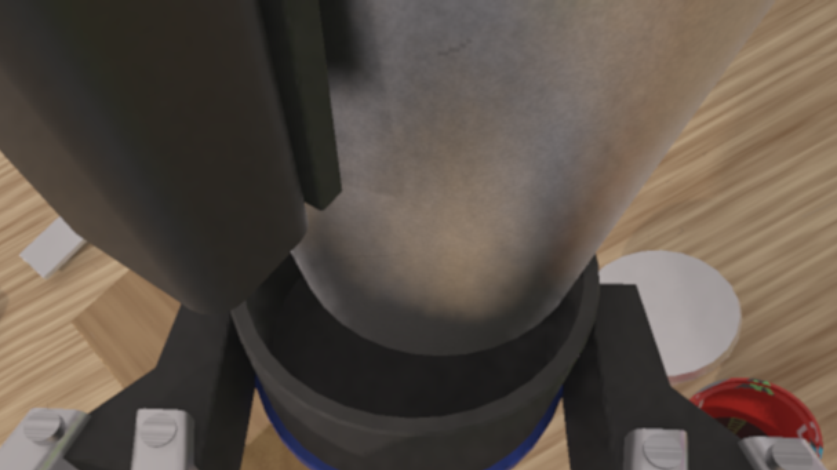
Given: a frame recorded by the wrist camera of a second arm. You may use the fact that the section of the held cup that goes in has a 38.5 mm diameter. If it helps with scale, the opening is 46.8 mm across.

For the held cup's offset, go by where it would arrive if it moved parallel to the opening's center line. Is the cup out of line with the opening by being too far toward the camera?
No
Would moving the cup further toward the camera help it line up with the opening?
Yes
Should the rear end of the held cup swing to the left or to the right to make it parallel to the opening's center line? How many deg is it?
right, 1°
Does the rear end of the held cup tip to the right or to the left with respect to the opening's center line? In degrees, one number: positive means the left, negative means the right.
1
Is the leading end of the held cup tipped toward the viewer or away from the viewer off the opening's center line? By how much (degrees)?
away, 3°
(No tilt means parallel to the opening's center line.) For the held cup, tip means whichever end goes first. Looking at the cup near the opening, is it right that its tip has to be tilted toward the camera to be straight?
Yes
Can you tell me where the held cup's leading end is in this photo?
[438, 227]
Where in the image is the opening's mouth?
[411, 260]
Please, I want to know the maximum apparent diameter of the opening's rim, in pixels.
340 px
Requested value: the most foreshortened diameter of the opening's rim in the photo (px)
278 px
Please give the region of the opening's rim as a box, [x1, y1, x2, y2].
[243, 138, 583, 417]
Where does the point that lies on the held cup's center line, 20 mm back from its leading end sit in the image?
[444, 110]
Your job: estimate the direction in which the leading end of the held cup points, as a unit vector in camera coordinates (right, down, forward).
[0.06, 0.40, 0.92]
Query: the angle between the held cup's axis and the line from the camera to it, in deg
37°
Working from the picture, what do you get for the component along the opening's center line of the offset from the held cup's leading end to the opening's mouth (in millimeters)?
3.1 mm
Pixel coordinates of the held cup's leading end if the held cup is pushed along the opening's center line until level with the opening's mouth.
[436, 241]
